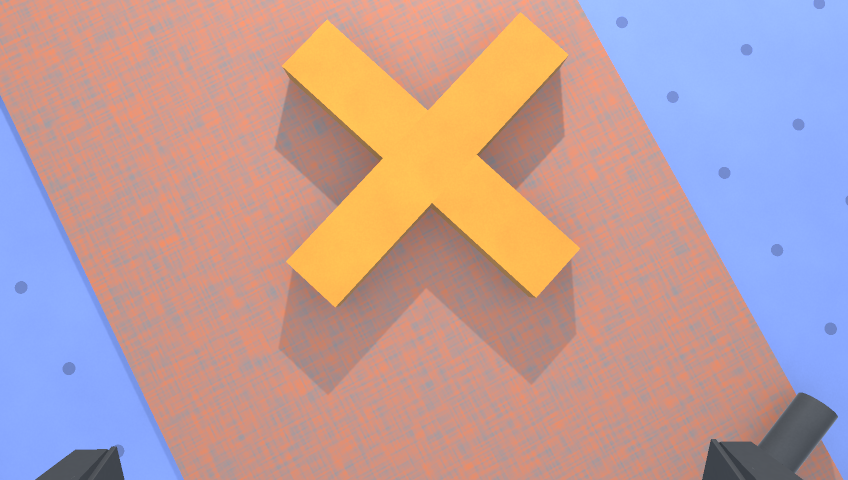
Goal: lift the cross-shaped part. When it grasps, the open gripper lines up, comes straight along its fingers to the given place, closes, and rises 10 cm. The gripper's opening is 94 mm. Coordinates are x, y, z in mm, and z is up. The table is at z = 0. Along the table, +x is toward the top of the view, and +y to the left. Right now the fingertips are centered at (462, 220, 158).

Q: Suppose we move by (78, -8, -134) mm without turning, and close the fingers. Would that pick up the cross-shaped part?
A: No

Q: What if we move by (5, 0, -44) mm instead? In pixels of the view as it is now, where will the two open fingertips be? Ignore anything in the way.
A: (220, 397) and (609, 393)
